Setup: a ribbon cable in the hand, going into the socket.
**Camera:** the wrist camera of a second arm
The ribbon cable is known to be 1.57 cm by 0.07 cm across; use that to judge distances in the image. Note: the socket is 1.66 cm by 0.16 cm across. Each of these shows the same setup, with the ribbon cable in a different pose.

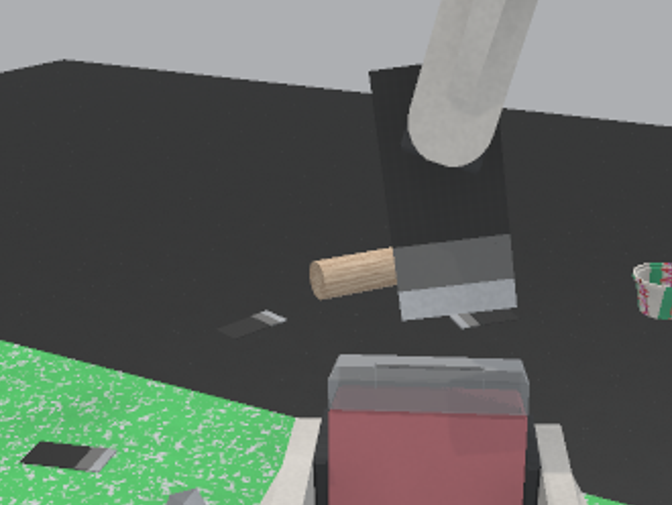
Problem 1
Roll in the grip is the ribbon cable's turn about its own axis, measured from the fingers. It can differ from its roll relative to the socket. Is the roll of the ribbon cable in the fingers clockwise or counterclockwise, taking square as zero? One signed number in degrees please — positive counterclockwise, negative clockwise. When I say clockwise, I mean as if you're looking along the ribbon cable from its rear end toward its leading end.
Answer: 0

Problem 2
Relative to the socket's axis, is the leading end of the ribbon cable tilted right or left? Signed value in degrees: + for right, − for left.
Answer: 8

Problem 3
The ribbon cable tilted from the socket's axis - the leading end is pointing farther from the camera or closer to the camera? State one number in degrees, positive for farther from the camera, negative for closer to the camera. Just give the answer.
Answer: 3

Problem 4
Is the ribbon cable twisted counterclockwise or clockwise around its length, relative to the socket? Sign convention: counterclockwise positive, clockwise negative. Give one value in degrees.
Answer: 0

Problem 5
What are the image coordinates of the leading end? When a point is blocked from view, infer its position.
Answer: (459, 313)

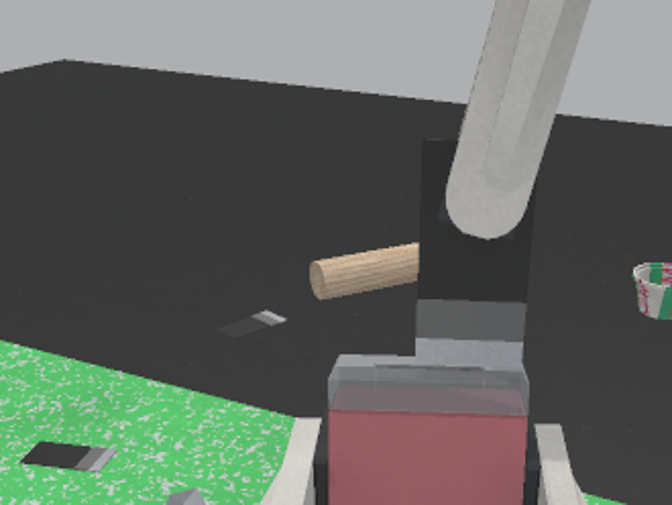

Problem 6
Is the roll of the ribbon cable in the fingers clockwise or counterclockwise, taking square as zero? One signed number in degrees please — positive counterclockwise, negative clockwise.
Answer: 0

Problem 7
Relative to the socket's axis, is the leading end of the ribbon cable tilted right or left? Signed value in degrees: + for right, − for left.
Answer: -1

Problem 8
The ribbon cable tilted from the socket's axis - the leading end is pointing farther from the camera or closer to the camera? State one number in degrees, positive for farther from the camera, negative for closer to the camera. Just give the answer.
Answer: 9

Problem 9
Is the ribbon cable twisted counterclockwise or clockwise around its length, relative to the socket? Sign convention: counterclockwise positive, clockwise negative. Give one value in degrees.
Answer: 0

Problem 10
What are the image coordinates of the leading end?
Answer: (467, 364)

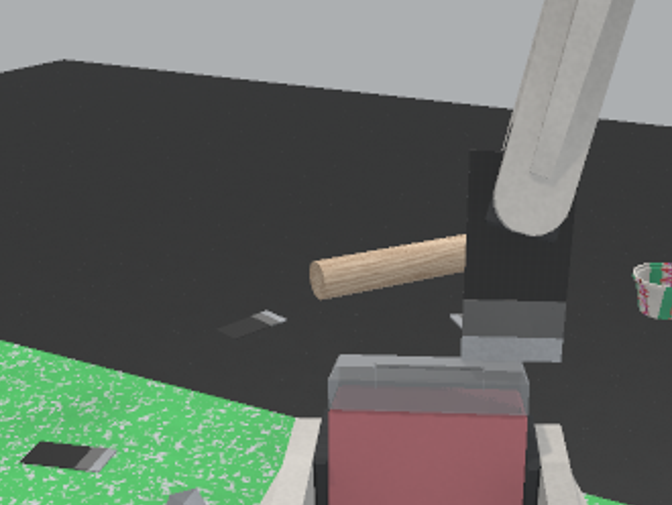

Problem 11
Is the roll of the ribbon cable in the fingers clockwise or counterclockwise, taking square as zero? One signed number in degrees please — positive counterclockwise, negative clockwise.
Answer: 0

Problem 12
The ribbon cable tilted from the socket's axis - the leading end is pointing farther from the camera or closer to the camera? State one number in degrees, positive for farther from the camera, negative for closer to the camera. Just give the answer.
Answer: 10

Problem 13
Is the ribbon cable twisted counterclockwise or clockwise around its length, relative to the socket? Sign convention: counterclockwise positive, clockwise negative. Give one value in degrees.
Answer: 0

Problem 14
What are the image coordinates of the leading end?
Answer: (510, 359)

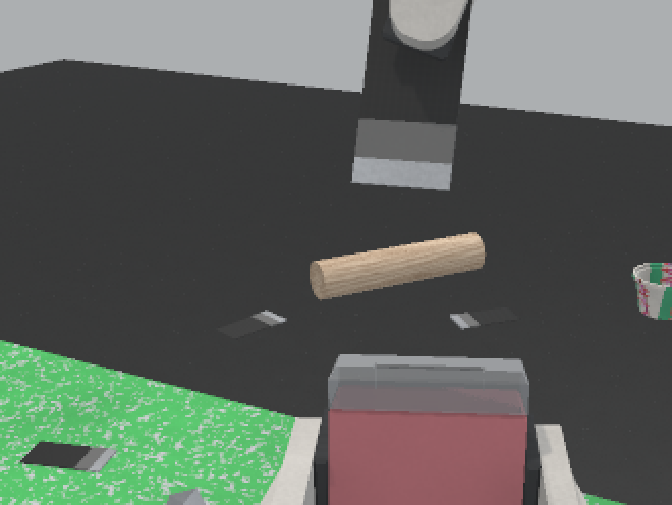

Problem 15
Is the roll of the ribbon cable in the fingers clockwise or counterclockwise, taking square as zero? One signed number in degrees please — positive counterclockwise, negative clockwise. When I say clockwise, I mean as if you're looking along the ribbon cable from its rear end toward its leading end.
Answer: -12

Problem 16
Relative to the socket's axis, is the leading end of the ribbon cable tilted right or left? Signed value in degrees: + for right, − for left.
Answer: -6

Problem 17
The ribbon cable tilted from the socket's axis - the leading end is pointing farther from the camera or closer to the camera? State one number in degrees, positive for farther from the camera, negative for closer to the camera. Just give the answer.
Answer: -14

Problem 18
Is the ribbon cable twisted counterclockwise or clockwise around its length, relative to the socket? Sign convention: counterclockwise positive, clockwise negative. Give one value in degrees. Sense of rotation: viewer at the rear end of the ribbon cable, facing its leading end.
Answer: -12

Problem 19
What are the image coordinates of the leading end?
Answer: (400, 186)

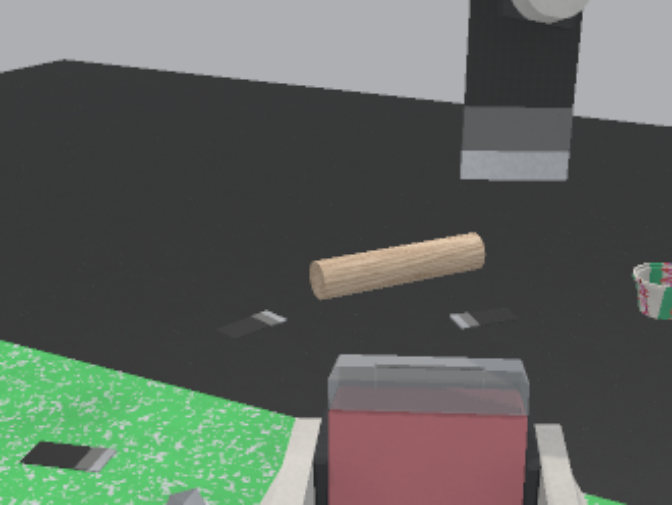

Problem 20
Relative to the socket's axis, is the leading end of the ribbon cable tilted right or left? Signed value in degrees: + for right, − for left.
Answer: -1

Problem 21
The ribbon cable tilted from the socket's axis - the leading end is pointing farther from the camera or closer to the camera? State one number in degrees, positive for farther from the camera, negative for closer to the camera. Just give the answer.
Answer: 7

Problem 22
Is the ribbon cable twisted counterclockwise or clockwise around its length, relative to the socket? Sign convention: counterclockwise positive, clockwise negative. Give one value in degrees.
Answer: 12

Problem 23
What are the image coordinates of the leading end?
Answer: (513, 179)

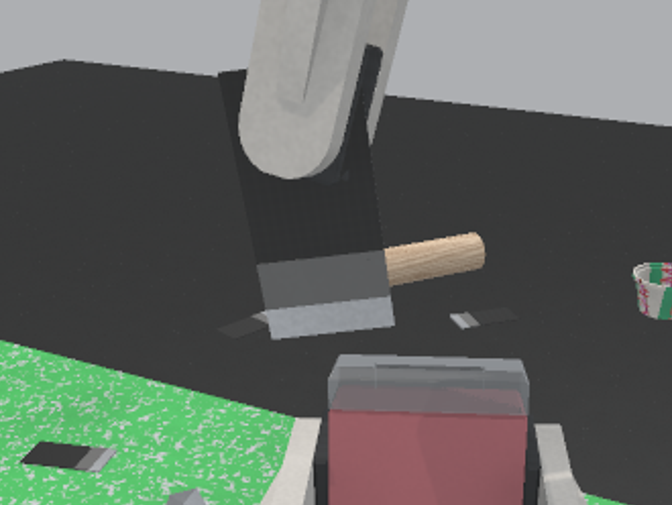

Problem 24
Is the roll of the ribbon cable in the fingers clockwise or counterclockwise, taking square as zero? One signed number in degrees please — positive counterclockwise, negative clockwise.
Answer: 13

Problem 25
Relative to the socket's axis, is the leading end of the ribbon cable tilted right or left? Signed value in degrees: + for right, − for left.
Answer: 8

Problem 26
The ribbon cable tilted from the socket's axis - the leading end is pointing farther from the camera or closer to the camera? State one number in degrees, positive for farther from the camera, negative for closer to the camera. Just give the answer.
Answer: 11

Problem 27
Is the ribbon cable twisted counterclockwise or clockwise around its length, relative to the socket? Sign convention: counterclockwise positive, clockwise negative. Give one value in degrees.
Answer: 1

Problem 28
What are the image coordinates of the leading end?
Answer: (333, 331)

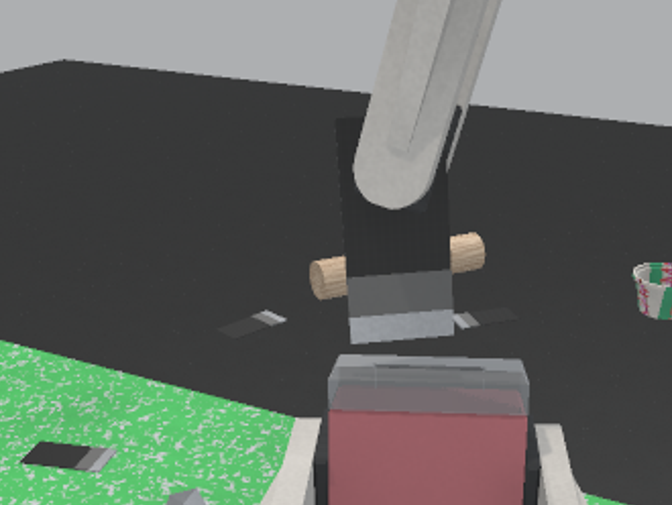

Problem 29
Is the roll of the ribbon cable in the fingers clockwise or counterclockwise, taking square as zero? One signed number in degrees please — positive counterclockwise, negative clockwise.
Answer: 20

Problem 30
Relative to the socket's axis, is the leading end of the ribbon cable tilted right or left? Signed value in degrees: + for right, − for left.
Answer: 4

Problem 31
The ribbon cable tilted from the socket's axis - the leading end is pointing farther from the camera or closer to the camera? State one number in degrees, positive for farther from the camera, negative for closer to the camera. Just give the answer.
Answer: 1

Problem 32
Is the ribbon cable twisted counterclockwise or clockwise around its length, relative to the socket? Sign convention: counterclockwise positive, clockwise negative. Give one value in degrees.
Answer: 11

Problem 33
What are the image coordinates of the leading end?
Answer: (402, 339)

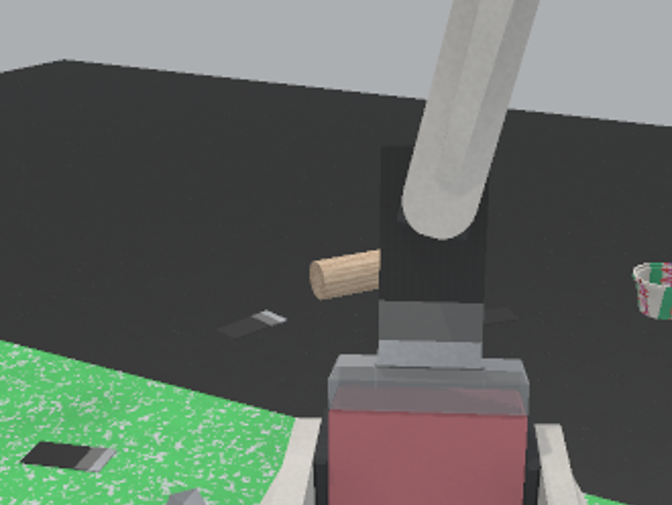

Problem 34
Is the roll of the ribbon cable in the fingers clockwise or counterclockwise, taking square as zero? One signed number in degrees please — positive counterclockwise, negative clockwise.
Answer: 0

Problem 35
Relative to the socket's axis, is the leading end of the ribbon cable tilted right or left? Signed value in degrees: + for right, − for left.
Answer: 0

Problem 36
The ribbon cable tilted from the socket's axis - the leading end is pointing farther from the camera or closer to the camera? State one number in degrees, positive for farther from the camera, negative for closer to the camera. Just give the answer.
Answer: 0

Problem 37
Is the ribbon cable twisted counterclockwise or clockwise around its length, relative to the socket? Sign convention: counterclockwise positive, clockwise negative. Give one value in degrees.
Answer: 0

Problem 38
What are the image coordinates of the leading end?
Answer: (429, 366)
